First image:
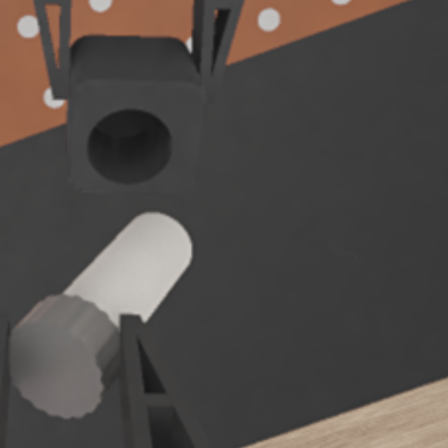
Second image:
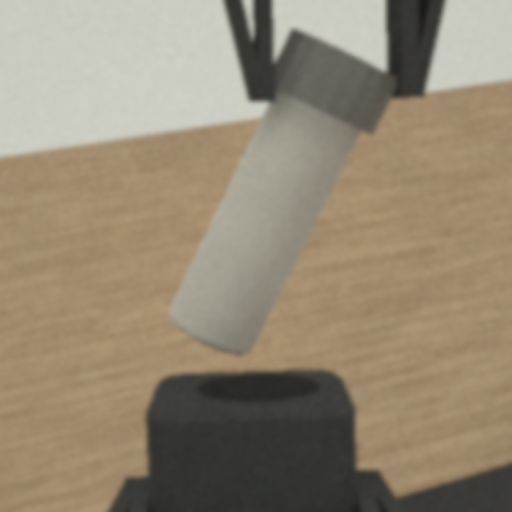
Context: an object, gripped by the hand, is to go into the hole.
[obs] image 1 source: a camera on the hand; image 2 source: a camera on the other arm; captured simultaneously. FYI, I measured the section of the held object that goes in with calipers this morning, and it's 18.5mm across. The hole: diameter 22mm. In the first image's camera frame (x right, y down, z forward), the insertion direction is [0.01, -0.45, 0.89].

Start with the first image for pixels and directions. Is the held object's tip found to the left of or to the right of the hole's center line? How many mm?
Right, 3.6 mm
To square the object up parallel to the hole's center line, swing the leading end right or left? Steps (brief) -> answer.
Leading end at (159, 243)
50 mm back along its center line: (75, 342)
If it were straight, that would be at (184, 378)
The difference has a component of 101.1 px left
At about 4.67 px/mm, that's 101.1 / 4.67 = 21.6 mm
Its back end leans asin(21.6 / 50) = 26° that way, so its leading end points right
Answer: Left
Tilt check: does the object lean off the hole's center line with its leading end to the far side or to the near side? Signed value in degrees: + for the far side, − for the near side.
11
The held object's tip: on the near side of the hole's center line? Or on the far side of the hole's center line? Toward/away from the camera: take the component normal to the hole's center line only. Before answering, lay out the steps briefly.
The first image: leading end at (159, 243), hole at (129, 147)
The second image: leading end at (208, 334), hole at (258, 386)
Let g be the gap along the axis, d the offset away from the first image's camera, and s the offset to the right in the first image
s ≈ 3.6 mm
In the first image it looks 26.4 mm out along the axis: 0.48 g + 0.88 d - 0.02 s = 26.4
In the second image it looks 10.7 mm out along the axis: 0.97 g + 0.22 d - 0.05 s = 10.7
Solving: g = 5.0 mm, d = 27.3 mm
Answer: Far side
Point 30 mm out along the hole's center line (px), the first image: (139, 210)
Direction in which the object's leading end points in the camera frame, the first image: [0.47, -0.32, 0.82]
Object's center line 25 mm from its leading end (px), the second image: (263, 223)
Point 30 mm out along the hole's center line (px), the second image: (253, 216)
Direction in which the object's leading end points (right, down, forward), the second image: [-0.43, 0.88, 0.18]
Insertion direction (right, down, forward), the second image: [0.03, 0.99, 0.11]
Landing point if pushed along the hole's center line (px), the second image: (209, 359)
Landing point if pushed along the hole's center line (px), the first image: (157, 232)
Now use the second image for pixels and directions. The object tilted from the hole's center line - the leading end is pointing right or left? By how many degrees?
Left, 27°
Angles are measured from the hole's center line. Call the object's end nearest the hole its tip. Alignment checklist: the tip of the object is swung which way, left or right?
left
